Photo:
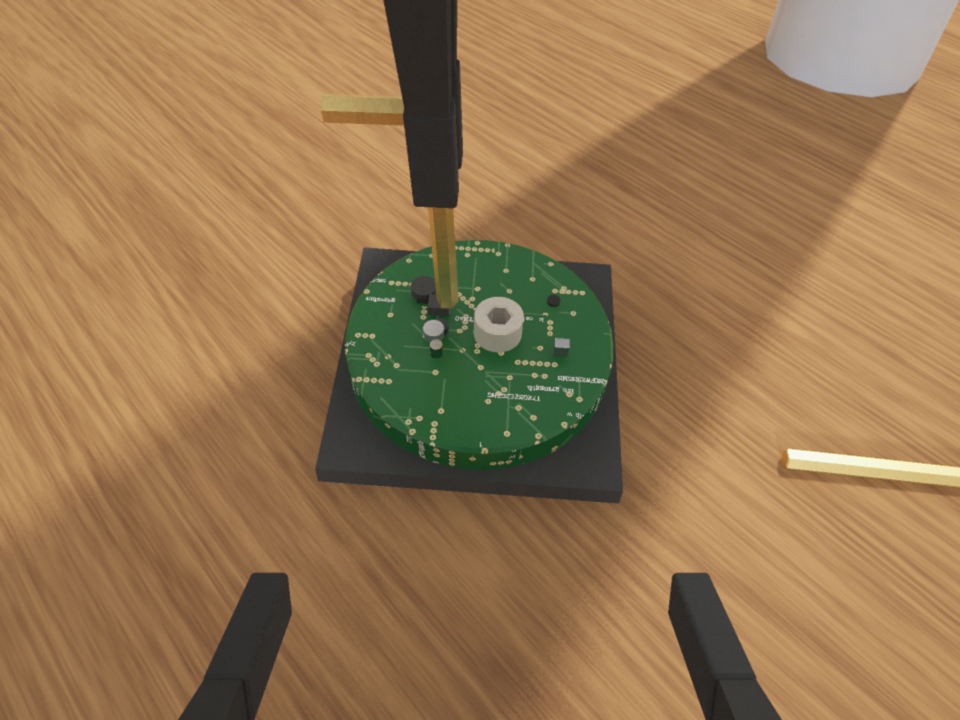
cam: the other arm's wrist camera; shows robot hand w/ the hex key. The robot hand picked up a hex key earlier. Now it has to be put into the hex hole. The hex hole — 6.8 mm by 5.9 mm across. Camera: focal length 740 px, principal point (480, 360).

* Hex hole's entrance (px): (499, 314)
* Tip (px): (447, 301)
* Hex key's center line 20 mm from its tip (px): (444, 254)
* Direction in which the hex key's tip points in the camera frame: [0.01, 0.53, 0.85]
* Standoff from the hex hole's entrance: 1.5 mm
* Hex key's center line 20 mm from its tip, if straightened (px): (447, 250)
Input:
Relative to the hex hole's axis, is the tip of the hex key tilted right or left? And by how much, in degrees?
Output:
Right, 2.3°
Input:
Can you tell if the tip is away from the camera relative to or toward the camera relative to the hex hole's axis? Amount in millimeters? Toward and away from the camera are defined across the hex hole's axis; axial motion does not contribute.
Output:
Away, 2.9 mm
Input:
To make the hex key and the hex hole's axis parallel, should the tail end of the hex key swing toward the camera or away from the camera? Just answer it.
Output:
Away
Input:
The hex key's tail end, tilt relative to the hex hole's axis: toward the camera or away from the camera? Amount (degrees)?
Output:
Toward, 3.6°
